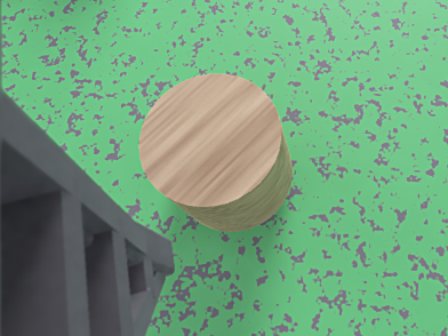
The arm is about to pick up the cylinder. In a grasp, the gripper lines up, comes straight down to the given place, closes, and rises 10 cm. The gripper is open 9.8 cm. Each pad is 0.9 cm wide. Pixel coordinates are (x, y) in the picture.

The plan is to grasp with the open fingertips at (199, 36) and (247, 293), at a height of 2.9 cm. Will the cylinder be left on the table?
No
